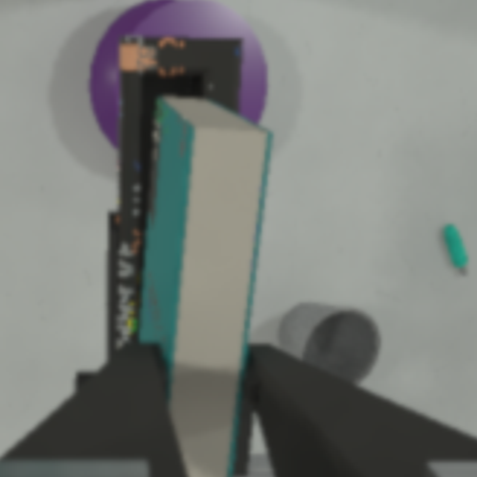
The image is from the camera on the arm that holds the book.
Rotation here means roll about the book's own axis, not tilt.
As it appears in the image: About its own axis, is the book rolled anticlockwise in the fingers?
No

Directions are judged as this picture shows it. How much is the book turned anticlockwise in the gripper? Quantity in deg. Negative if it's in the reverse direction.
-3

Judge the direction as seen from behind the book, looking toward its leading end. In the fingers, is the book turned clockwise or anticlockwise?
Clockwise
